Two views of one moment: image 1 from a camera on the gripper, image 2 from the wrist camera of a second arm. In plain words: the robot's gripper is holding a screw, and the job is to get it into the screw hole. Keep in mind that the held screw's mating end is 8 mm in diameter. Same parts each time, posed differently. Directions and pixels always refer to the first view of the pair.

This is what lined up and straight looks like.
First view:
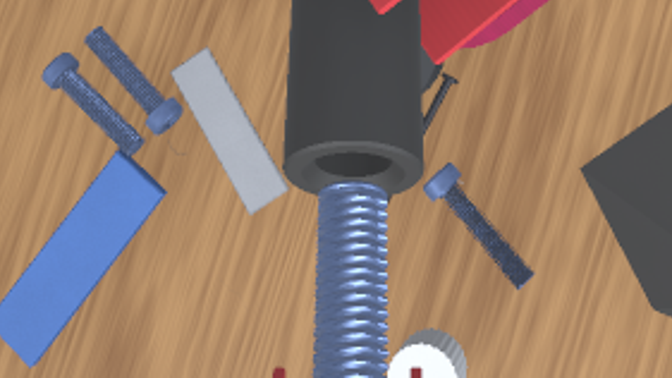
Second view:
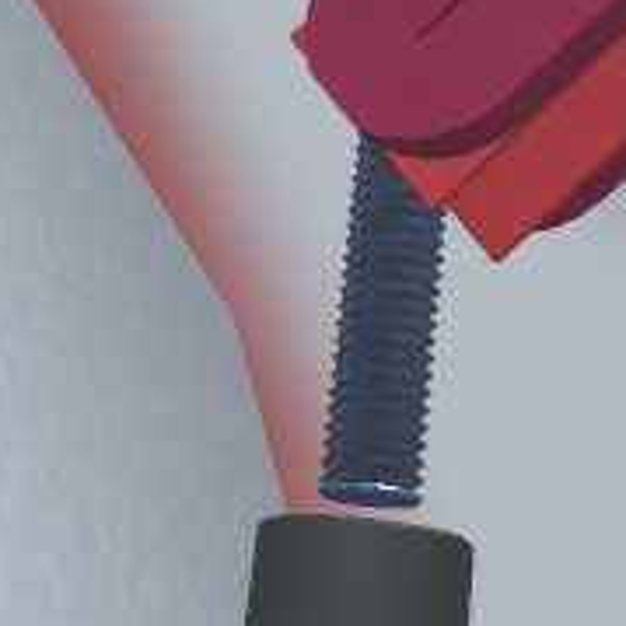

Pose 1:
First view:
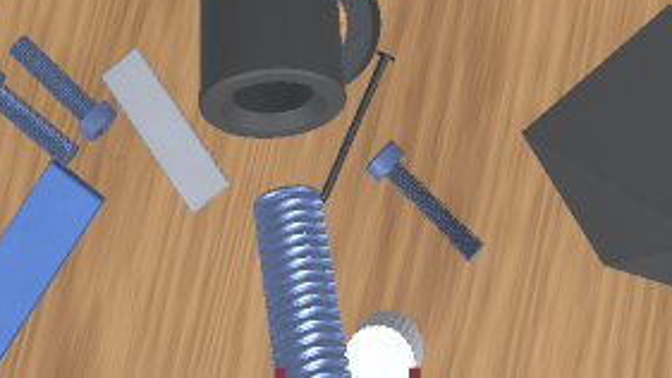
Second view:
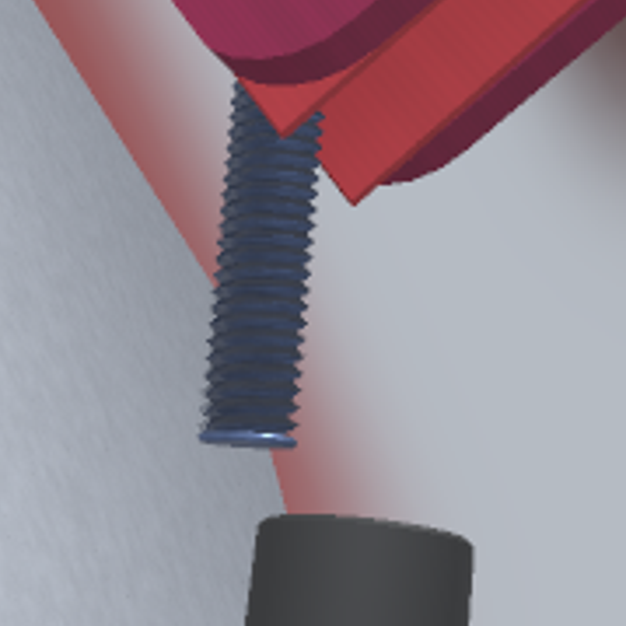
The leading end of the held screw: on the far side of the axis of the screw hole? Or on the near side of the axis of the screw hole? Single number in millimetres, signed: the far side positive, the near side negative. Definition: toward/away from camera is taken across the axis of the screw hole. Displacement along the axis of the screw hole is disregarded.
10.6
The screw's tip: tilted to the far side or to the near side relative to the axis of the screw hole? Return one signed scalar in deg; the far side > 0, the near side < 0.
1
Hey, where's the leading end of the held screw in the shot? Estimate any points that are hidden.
(286, 199)
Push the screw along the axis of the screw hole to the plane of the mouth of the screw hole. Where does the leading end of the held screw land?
(284, 149)

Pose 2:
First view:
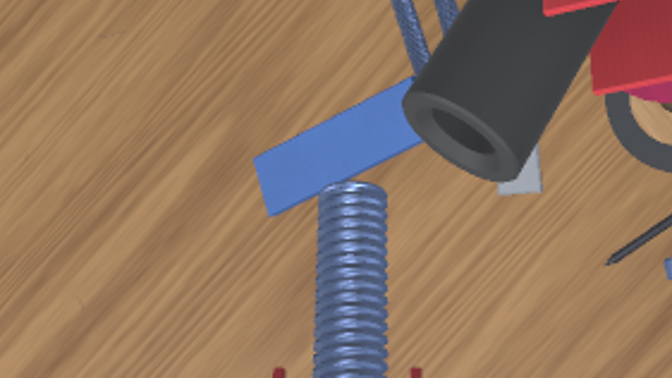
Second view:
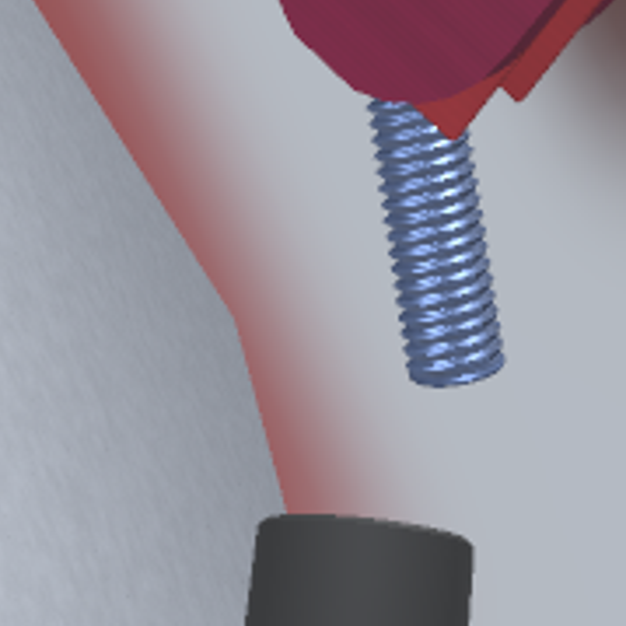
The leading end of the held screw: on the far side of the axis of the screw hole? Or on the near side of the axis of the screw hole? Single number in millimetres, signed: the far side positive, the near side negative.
-2.0
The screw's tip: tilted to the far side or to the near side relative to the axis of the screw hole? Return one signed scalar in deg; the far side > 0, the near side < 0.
8
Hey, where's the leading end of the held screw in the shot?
(353, 193)
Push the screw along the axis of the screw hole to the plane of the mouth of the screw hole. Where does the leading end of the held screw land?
(413, 101)

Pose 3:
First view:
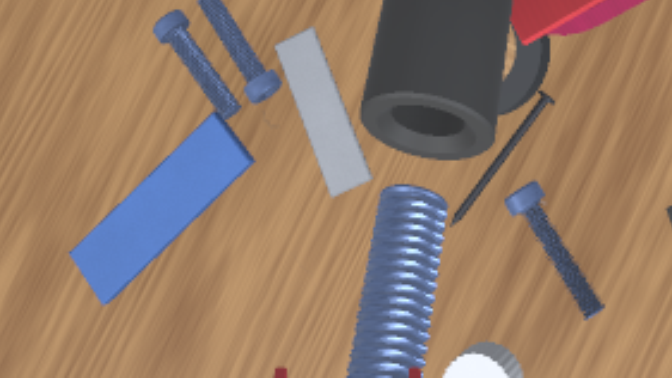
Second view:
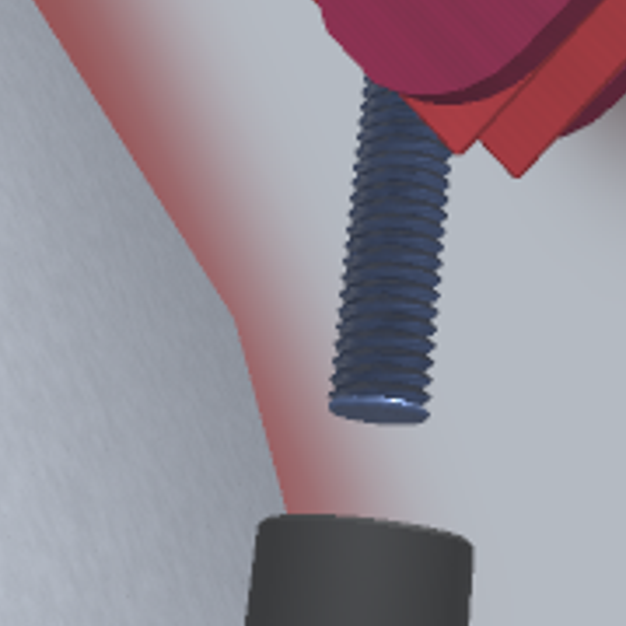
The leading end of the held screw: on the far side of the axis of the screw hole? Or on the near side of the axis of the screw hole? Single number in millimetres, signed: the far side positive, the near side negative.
0.0
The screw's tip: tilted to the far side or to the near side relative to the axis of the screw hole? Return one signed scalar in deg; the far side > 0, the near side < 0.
0
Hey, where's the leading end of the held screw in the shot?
(414, 199)
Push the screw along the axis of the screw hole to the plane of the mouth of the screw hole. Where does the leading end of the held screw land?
(426, 129)

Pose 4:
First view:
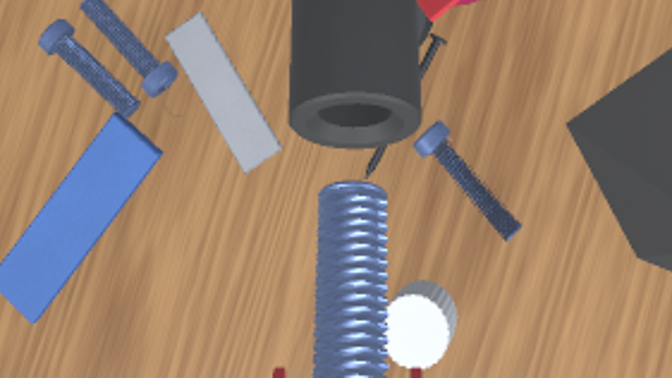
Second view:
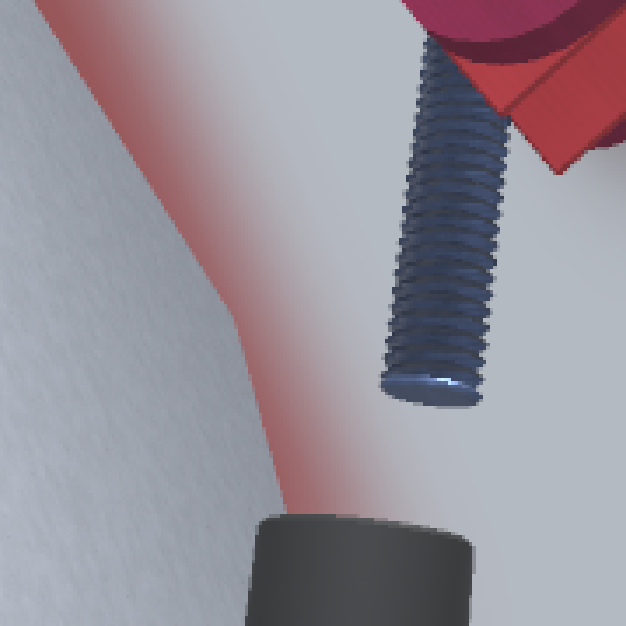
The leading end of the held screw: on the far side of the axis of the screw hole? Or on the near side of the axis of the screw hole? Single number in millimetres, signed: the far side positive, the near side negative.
-4.1
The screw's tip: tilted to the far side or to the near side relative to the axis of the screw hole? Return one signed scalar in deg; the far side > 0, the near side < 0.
2
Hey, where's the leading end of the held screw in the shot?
(353, 193)
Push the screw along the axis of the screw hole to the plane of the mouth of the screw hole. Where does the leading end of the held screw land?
(352, 109)
